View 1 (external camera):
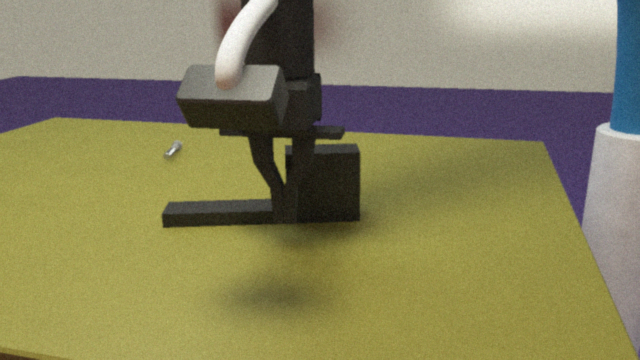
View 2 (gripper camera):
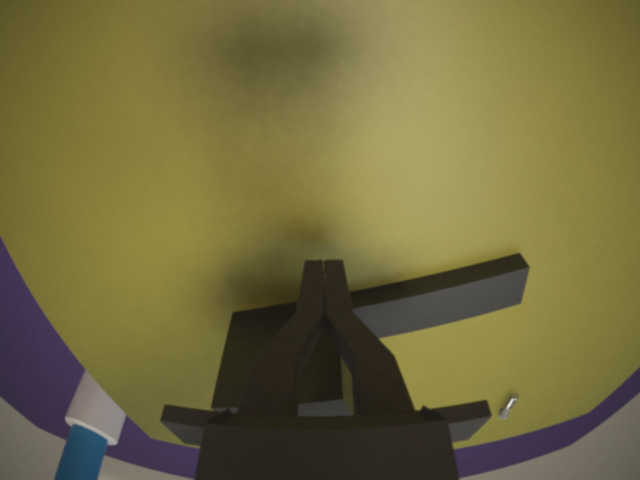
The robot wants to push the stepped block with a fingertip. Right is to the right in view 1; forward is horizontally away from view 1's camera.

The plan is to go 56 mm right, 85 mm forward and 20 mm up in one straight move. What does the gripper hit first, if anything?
The stepped block
